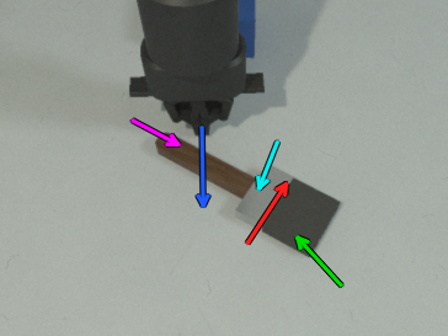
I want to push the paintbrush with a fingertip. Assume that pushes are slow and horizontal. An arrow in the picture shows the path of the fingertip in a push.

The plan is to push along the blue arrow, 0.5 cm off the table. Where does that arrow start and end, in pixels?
From [201, 127] to [203, 205]

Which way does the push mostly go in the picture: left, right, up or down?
down

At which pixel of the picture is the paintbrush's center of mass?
[256, 192]

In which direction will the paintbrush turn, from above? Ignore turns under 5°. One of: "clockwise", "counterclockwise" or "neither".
counterclockwise
